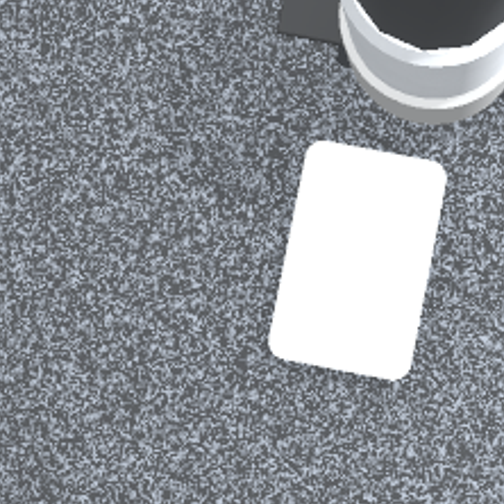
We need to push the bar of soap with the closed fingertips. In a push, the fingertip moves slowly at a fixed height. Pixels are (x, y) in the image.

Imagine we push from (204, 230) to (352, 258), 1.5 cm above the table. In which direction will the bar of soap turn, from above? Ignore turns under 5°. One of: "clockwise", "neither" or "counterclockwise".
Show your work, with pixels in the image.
In the image, it goes mostly right.
The center of mass is at (359, 260).
The push's line passes through the center of mass.
Pushing right, through the center of mass, slides it with almost no turn.
Answer: neither
